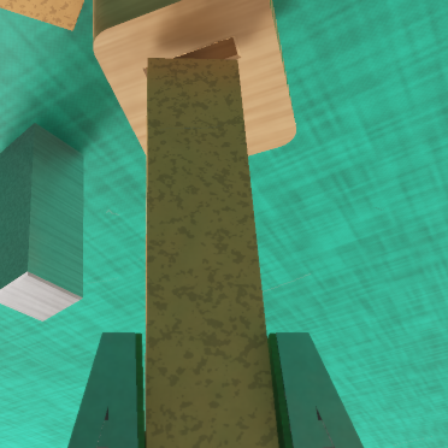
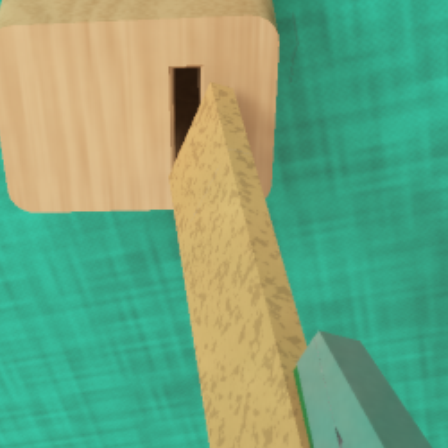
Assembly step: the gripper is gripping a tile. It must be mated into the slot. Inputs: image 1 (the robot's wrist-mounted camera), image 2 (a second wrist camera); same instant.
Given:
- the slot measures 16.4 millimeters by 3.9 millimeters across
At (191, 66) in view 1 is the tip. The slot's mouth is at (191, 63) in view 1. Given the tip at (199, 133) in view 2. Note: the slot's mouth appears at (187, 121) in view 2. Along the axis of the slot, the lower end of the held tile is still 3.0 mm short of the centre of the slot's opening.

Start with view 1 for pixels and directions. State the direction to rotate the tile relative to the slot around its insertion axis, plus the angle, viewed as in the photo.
counterclockwise, 23°
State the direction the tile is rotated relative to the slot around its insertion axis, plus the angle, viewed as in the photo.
clockwise, 23°
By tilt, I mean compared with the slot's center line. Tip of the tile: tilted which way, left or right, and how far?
2° to the right
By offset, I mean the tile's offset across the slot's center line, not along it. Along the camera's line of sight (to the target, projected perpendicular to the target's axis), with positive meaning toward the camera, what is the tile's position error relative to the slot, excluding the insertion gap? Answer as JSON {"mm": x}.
{"mm": 2}
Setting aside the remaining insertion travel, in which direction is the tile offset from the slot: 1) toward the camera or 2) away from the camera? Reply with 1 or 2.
1
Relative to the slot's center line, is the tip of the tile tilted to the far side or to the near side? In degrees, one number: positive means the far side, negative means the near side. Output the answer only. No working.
5
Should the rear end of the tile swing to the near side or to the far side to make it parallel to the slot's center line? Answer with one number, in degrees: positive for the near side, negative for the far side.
-5
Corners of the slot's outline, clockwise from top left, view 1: (146, 69), (233, 39), (238, 56), (153, 85)
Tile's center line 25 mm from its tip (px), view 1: (196, 165)
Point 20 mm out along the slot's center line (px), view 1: (199, 145)
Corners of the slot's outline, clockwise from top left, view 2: (172, 69), (200, 68), (200, 169), (174, 169)
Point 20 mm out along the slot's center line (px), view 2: (187, 198)
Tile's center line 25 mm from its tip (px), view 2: (221, 233)
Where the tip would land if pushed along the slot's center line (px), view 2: (199, 122)
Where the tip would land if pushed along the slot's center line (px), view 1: (190, 54)
